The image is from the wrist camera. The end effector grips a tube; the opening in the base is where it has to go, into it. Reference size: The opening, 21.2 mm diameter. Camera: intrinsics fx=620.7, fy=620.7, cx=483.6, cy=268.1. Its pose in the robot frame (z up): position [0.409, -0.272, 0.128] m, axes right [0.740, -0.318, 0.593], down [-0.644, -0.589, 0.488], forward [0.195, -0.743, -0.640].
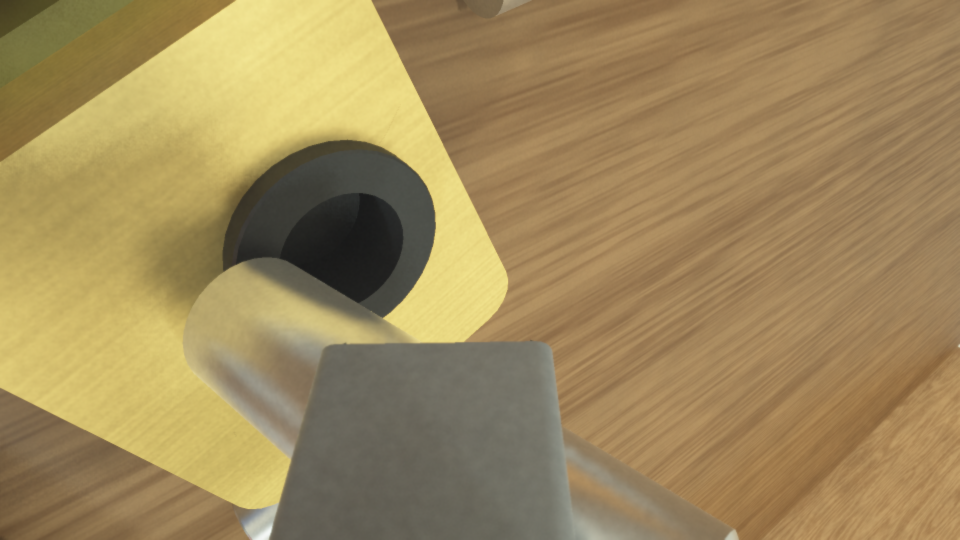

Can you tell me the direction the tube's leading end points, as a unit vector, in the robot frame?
[-0.22, 0.05, -0.97]
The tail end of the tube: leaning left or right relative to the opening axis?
right
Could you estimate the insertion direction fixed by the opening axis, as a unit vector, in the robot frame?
[0.00, 0.00, -1.00]
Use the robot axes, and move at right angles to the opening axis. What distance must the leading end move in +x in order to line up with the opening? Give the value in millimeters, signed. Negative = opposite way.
+16.5
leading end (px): (252, 323)
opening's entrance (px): (344, 254)
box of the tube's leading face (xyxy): [183, 257, 311, 386]
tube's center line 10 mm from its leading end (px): (293, 353)
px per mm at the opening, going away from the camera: 4.9
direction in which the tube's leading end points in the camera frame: [-0.76, -0.36, 0.54]
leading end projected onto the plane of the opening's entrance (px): (243, 308)
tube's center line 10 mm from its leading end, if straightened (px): (279, 364)
